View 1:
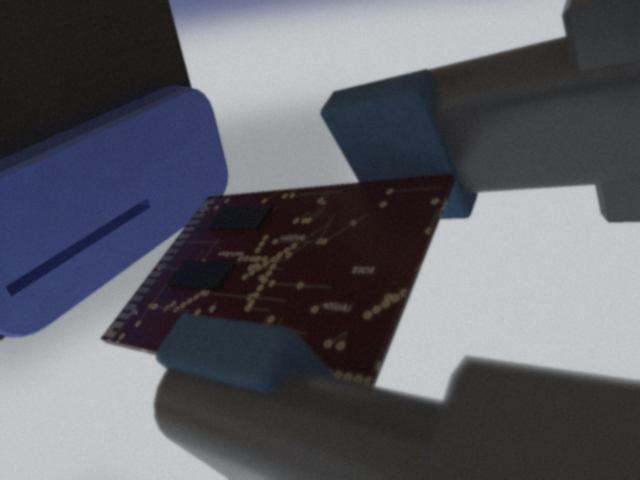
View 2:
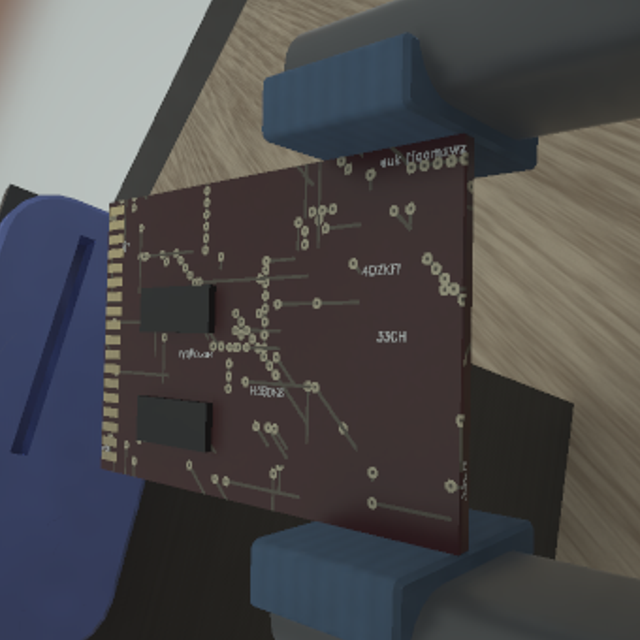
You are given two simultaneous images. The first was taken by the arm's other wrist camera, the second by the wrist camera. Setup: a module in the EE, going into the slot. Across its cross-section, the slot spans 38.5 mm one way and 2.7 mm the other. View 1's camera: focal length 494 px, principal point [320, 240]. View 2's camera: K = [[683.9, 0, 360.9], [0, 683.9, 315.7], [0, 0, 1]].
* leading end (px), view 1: [161, 263]
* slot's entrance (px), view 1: [86, 242]
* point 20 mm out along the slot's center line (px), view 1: [144, 262]
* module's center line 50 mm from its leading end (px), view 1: [367, 271]
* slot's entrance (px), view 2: [54, 341]
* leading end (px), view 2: [109, 334]
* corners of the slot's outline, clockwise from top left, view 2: [80, 234], [95, 240], [27, 455], [9, 452]
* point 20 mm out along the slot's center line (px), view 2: [88, 334]
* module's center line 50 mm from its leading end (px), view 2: [397, 340]
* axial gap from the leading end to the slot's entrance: 25.7 mm
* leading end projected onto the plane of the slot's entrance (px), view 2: [63, 344]
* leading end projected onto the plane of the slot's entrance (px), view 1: [84, 236]
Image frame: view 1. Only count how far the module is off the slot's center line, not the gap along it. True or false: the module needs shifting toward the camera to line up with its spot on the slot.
False
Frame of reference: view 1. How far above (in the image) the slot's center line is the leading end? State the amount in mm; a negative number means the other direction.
1.0
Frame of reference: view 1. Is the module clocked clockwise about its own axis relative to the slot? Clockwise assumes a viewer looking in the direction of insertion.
no
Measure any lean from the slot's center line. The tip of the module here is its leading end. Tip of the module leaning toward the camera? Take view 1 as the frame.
No
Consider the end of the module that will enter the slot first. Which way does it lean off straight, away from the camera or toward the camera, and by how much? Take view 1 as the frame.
Away from the camera, 12°
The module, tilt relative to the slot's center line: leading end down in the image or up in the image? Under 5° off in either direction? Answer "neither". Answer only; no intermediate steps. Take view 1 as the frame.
down
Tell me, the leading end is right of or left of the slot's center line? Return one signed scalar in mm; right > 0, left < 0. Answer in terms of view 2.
1.4
